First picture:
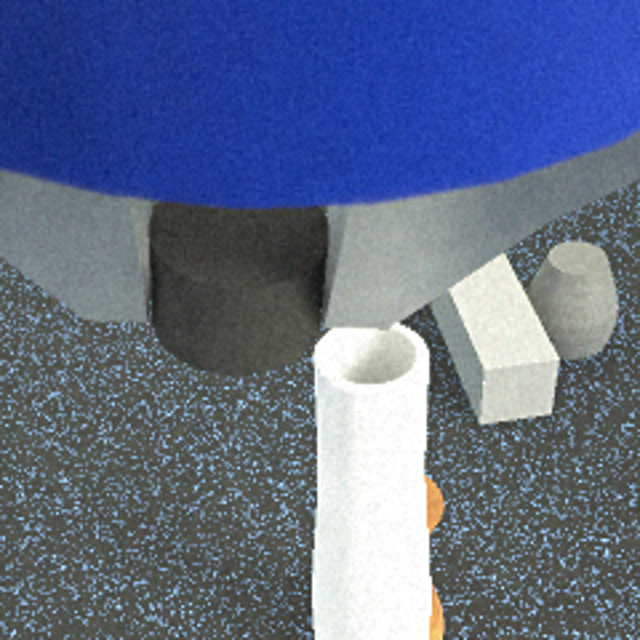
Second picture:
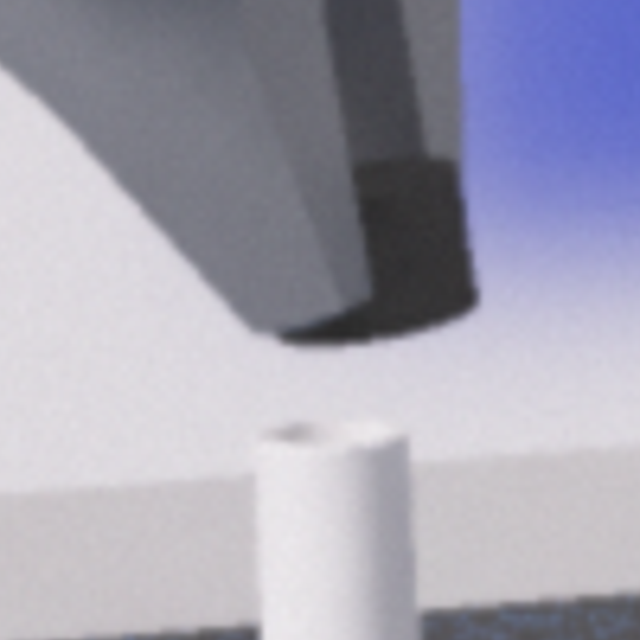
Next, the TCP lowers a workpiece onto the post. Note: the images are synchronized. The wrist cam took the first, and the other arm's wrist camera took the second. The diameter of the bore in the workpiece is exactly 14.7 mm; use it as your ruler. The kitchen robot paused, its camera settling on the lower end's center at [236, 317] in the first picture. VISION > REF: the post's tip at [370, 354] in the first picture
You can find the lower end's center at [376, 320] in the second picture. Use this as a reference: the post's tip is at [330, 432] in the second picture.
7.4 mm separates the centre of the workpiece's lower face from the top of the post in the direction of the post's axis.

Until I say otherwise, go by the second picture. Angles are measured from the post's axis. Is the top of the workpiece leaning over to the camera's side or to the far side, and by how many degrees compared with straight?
To the camera's side, 4 degrees.
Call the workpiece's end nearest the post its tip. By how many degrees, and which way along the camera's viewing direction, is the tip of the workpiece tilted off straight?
4° away from the camera
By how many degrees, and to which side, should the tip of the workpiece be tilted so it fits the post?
7° to the left
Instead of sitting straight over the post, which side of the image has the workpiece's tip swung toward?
Right
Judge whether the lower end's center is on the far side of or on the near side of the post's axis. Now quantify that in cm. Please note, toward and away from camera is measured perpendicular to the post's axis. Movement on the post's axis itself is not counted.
1.46 cm to the far side
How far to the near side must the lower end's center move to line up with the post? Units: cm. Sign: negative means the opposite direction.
1.46
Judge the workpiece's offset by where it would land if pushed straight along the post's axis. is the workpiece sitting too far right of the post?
yes
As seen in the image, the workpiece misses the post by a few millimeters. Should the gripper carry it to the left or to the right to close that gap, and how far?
To the left, 4.5 mm
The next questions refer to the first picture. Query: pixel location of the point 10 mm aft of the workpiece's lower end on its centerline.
[238, 249]
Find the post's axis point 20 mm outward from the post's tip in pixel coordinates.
[370, 210]
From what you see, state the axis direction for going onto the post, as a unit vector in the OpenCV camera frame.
[0.08, 0.73, 0.67]
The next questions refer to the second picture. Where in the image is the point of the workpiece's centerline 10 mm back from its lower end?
[358, 212]
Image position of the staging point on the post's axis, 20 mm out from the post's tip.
[319, 202]
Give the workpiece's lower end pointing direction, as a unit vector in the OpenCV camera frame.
[0.16, 0.97, 0.16]
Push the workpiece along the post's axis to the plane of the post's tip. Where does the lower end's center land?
[380, 401]
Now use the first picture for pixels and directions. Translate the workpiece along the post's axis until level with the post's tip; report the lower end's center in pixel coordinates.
[241, 366]
